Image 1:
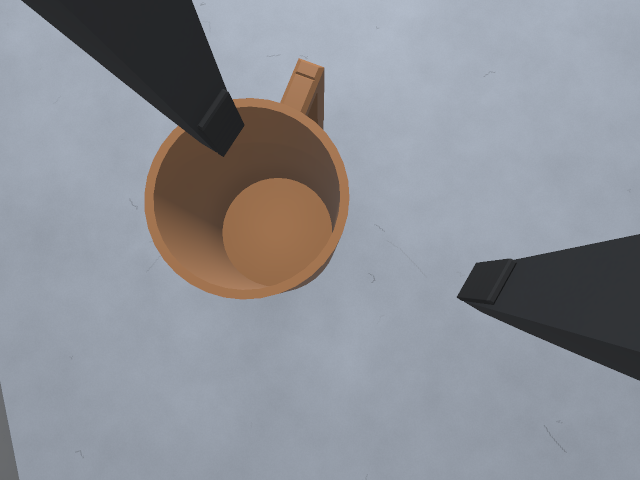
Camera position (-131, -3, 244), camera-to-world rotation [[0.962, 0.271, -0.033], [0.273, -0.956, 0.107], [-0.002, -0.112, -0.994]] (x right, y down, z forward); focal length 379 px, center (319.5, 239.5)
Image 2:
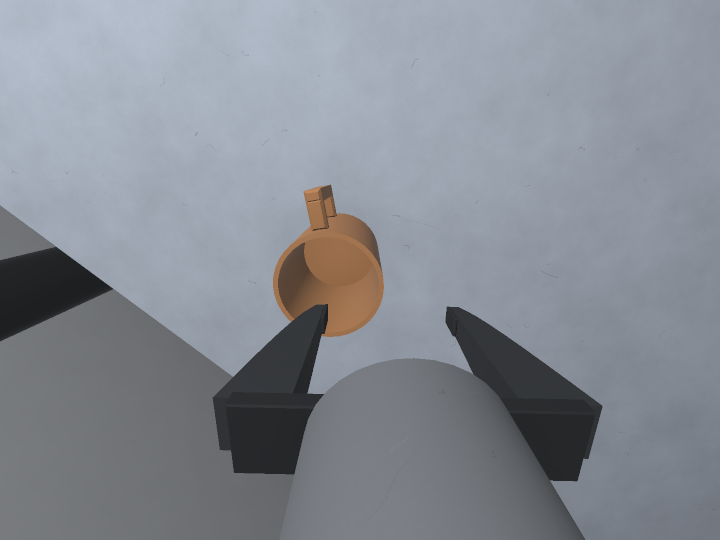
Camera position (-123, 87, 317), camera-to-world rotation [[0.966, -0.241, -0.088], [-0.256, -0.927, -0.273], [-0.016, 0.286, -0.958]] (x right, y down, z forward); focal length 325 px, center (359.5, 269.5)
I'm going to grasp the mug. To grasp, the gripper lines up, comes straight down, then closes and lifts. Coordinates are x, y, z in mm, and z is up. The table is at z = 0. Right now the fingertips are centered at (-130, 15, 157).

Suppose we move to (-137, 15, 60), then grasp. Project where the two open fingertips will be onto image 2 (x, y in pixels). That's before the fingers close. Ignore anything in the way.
(332, 265) and (408, 266)

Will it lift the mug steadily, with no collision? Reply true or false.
true

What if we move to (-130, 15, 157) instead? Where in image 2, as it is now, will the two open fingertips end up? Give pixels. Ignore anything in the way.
(327, 312) and (445, 314)

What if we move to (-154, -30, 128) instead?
(318, 362) and (412, 364)

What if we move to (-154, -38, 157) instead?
(313, 401) and (421, 403)
